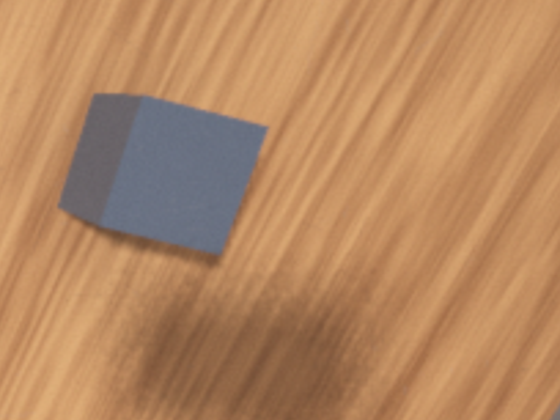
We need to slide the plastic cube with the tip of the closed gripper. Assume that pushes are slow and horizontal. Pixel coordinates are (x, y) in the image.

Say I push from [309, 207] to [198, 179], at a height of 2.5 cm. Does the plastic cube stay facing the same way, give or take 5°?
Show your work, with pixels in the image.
In the image, it goes mostly left.
The center of mass is at [154, 170]. Projected to the push's height, it's at [171, 174].
The push's line passes through the center of mass.
Pushing left, through the center of mass, slides it with almost no turn.
Answer: Yes
